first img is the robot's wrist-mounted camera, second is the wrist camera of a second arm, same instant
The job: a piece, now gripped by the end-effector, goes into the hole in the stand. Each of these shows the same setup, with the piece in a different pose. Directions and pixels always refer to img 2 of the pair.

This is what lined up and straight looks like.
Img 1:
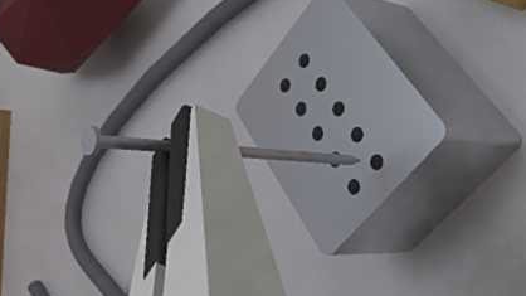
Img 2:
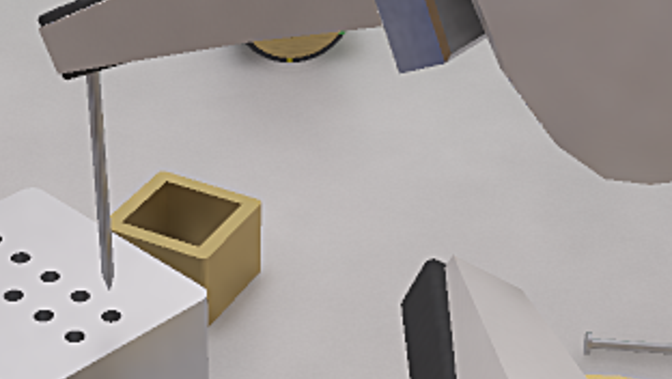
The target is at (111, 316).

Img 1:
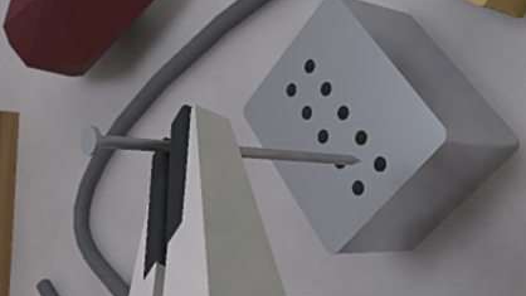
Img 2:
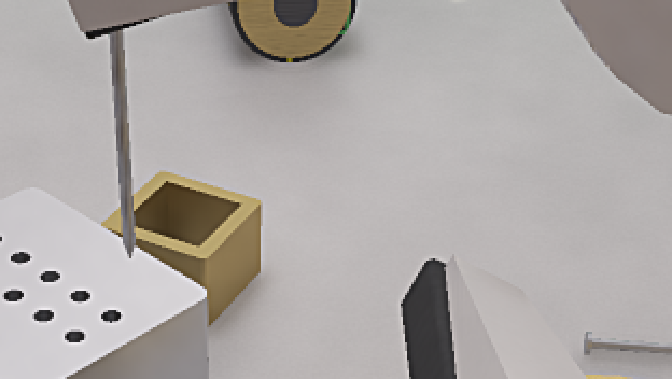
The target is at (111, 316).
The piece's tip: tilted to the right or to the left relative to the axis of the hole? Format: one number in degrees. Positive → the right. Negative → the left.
0

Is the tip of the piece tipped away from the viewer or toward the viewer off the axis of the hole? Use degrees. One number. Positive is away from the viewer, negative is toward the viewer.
0

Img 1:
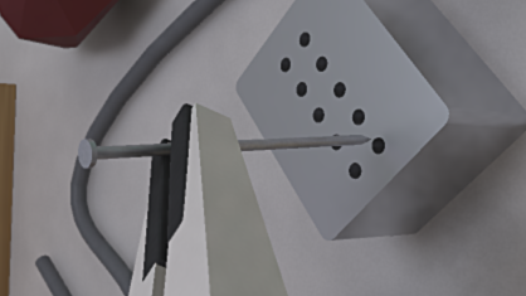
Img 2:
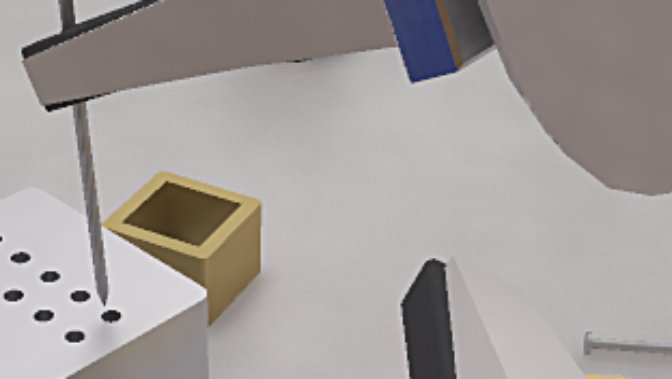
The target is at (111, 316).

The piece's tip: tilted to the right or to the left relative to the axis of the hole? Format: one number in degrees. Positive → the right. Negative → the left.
2

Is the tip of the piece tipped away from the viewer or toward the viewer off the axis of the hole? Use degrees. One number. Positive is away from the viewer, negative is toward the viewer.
3

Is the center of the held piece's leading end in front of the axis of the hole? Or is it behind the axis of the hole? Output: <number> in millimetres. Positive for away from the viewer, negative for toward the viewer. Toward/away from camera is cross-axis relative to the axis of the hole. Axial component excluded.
1.4
